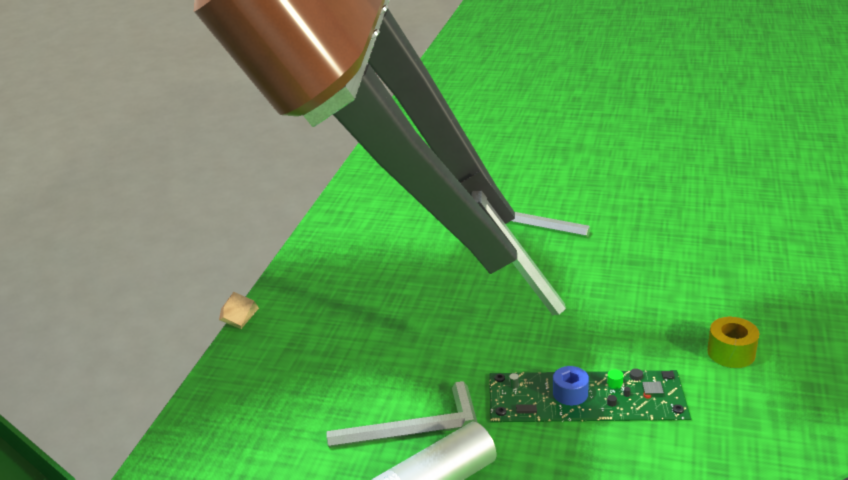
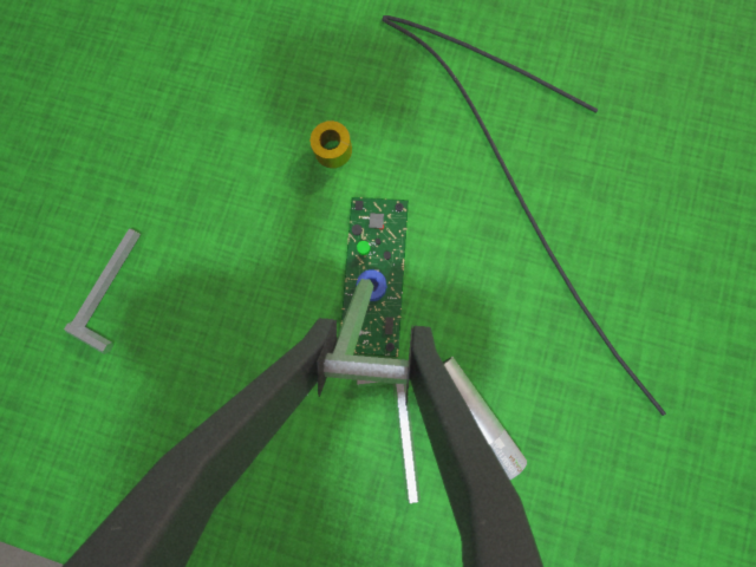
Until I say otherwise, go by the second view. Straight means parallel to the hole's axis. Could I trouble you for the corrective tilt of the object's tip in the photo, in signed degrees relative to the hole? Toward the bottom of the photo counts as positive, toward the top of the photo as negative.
+32°
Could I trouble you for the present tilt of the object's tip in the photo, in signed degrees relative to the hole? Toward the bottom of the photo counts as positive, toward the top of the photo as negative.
-32°
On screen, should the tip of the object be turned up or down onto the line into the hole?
down
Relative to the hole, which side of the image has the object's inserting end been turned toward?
Right
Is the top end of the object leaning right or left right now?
Left
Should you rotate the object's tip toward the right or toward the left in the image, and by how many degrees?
Toward the left, 5°
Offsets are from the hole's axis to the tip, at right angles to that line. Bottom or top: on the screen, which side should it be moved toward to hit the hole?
top
